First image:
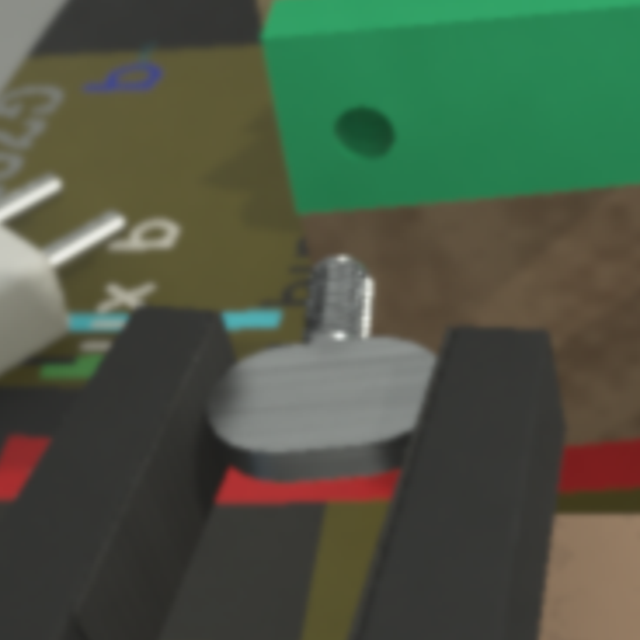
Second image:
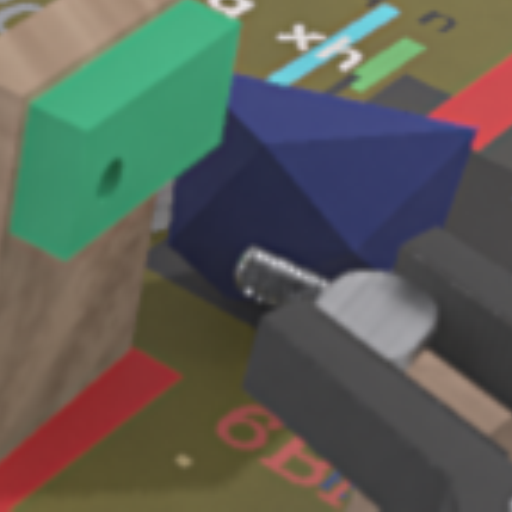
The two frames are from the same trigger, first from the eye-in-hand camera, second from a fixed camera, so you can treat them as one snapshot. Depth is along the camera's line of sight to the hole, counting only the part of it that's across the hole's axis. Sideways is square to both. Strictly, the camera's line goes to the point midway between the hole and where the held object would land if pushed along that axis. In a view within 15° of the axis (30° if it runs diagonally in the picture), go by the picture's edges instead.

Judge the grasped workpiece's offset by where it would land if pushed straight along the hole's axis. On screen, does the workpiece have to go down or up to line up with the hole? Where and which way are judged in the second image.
Up
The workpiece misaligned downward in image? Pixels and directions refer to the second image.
Yes
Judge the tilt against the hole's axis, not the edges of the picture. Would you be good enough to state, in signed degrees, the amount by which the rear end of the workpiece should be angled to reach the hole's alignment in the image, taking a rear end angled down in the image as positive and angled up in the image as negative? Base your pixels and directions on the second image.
+1.6°
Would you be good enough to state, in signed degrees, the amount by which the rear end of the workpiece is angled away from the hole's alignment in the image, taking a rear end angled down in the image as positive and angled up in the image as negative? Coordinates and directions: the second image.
-1.6°
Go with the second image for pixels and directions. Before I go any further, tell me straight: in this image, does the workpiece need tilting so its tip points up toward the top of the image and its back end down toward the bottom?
Yes
